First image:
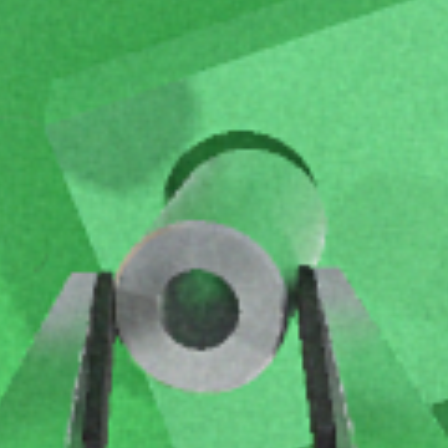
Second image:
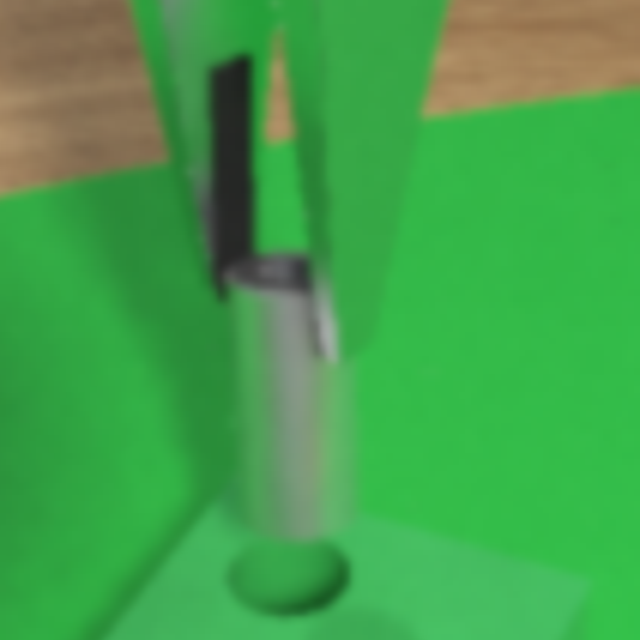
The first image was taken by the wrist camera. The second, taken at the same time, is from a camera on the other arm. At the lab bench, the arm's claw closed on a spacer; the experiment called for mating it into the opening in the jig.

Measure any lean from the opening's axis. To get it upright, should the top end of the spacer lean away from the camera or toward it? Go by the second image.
toward

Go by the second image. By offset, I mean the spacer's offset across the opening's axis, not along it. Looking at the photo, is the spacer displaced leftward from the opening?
No
